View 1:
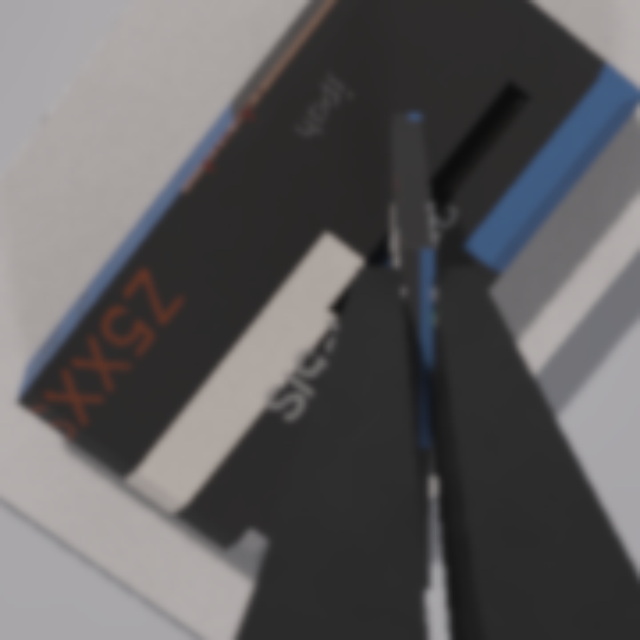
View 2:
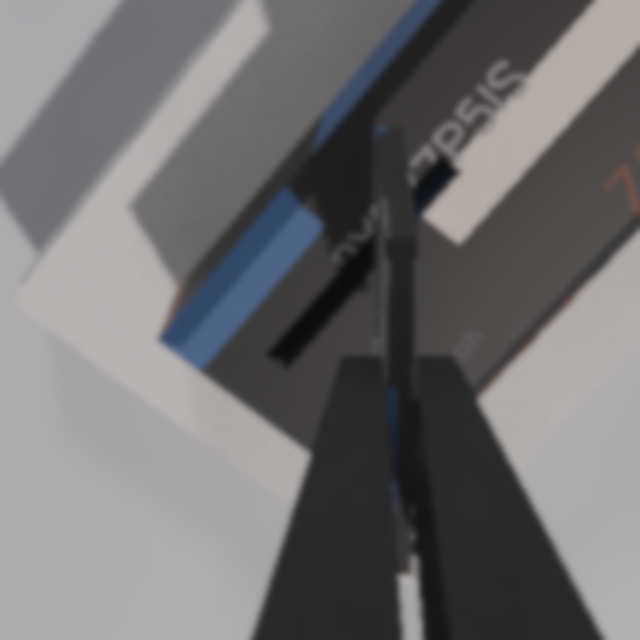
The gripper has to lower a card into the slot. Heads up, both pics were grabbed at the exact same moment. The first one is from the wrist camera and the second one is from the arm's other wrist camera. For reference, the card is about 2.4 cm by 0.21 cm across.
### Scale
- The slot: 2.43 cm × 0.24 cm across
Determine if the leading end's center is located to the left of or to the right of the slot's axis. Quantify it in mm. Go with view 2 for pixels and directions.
Right, 2.3 mm

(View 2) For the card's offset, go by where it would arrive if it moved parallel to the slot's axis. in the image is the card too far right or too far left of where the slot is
too far right

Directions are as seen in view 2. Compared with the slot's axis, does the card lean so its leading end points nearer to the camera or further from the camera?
Further

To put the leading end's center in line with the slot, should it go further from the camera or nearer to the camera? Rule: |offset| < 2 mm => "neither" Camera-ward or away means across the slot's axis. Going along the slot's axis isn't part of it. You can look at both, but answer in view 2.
Further

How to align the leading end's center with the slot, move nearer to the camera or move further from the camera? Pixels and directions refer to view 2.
Further

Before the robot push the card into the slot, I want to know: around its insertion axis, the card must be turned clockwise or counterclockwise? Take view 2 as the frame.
Clockwise

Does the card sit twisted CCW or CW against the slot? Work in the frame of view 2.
It sits twisted 39° CCW.

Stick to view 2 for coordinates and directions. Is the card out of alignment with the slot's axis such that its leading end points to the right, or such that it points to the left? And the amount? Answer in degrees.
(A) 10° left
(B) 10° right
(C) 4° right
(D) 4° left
D

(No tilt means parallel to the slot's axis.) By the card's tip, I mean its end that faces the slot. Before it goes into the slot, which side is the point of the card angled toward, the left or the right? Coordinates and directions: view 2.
It's angled toward the left.

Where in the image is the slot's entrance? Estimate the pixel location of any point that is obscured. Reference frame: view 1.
(427, 204)

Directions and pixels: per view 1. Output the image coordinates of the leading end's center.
(405, 261)

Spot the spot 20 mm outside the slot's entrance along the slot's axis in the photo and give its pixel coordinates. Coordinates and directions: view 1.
(459, 258)

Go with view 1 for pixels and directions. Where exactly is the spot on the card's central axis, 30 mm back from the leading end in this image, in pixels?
(416, 412)

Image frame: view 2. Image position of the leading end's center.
(387, 272)

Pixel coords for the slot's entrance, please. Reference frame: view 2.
(361, 265)

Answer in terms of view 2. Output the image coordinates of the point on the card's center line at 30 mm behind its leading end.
(398, 401)

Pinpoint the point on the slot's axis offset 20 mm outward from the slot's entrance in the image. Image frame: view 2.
(344, 365)

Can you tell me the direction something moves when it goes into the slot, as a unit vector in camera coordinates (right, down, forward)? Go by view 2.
[0.08, -0.45, 0.89]

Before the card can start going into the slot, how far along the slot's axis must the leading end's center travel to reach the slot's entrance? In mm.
8.1 mm

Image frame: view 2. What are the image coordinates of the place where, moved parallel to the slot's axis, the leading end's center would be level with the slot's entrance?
(392, 235)

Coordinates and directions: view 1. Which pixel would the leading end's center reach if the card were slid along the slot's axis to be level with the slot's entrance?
(395, 239)

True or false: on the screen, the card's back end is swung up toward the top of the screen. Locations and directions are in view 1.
False
